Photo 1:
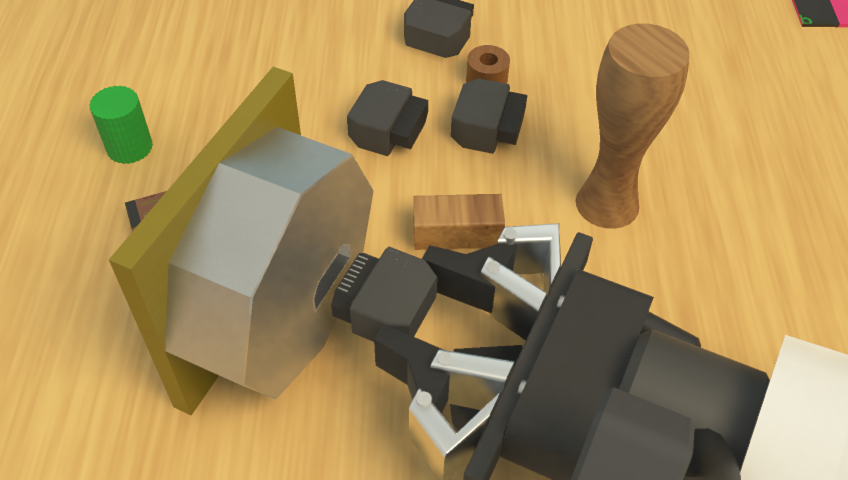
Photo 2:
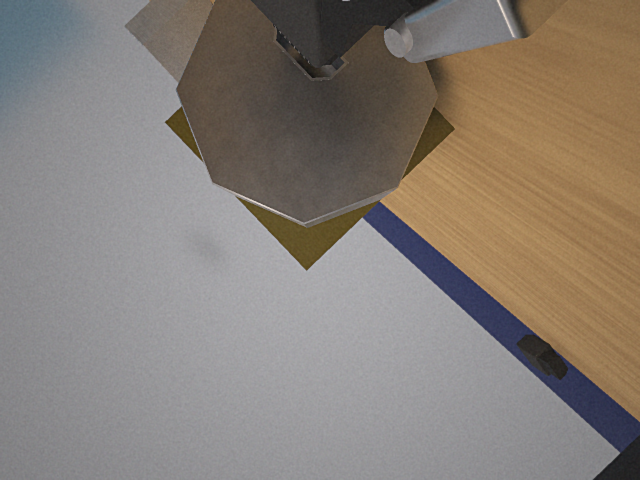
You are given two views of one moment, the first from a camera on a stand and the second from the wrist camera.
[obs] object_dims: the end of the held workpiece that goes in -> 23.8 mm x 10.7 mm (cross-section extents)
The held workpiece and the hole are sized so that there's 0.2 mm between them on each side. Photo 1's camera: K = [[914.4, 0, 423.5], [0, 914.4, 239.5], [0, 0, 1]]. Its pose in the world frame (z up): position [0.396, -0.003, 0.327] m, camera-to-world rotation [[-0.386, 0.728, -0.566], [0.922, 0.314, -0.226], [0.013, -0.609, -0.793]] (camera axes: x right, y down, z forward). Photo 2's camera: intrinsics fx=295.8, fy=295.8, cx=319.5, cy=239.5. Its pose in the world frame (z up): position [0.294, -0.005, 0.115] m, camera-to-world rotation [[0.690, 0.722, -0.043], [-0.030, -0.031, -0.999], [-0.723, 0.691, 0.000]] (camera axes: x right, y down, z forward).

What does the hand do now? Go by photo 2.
It's lined up and straight, so push it straight in.
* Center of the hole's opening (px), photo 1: [331, 273]
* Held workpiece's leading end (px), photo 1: [347, 280]
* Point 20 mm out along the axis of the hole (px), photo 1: [384, 295]
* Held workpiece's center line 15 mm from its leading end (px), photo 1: [387, 296]
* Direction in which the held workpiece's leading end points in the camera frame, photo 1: [-0.90, -0.34, 0.25]
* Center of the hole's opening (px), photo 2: [306, 47]
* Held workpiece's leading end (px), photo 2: [305, 34]
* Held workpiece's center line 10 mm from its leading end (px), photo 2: [303, 8]
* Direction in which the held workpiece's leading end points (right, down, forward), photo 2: [0.00, 0.00, 1.00]
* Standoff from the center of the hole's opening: 0.0061 m
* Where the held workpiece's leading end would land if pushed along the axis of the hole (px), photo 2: [306, 47]
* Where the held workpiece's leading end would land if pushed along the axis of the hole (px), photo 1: [331, 273]
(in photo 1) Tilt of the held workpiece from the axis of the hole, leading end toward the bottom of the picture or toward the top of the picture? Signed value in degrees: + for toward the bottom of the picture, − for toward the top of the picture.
0
